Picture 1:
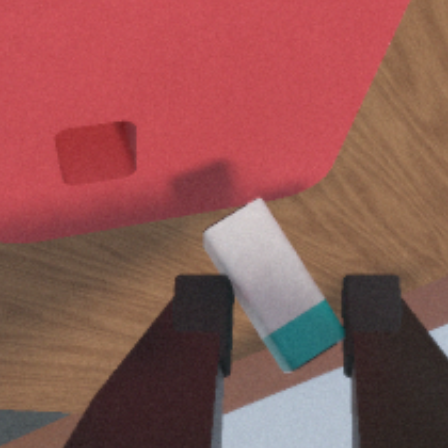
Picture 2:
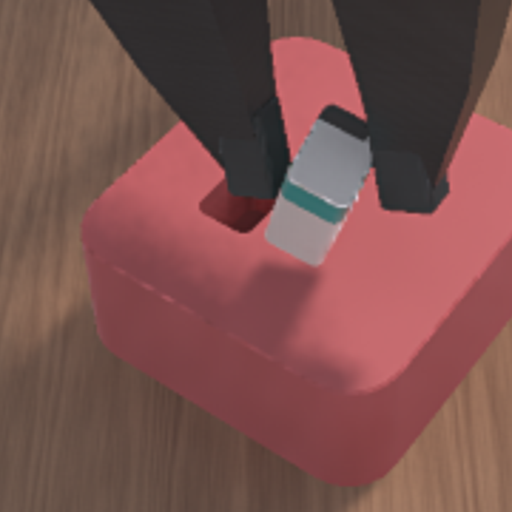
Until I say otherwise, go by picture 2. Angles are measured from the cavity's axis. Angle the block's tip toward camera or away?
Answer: toward
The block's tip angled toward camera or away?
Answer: away
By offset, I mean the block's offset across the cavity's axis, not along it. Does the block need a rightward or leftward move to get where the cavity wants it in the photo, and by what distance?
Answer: Leftward, 10.0 mm
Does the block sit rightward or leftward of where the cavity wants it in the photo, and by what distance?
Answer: Rightward, 10.0 mm
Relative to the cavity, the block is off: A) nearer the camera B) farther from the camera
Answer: A
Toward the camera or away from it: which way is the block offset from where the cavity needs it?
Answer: Toward
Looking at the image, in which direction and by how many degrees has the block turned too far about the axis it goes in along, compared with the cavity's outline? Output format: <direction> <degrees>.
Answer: counterclockwise 10
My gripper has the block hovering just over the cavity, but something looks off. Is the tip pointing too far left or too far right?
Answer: Too far left.
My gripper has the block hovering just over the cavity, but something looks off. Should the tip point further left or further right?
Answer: Further right.
